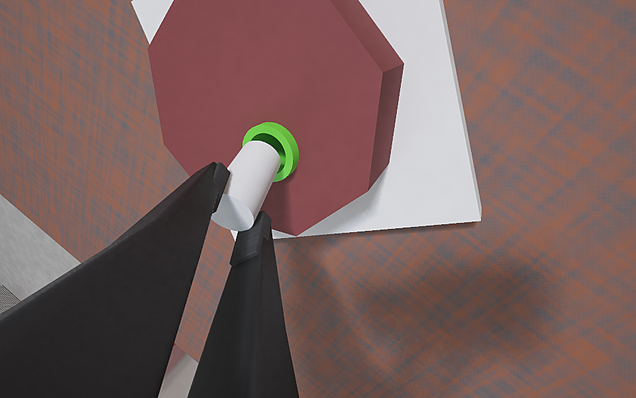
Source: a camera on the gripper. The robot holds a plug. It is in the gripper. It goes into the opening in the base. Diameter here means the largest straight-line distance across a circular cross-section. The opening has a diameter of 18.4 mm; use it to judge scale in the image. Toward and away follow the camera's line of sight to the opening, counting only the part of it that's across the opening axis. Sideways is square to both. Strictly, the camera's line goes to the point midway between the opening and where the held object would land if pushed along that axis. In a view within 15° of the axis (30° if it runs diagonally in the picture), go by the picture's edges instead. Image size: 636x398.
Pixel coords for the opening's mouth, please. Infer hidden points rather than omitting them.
(266, 154)
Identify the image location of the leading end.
(261, 157)
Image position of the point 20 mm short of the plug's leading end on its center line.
(242, 189)
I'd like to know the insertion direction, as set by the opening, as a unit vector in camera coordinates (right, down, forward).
[0.42, -0.41, 0.81]
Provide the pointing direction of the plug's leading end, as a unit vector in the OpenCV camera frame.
[0.25, -0.68, 0.68]
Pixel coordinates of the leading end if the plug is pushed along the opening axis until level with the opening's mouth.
(266, 154)
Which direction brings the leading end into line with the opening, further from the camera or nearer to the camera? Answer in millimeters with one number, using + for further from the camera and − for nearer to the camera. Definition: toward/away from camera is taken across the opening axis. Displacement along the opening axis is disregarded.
-0.2
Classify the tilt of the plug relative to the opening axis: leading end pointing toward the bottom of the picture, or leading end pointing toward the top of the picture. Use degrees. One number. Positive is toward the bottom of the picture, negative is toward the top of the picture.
-19.9
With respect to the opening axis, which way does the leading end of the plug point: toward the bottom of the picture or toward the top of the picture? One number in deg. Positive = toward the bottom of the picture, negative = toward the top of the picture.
-19.9
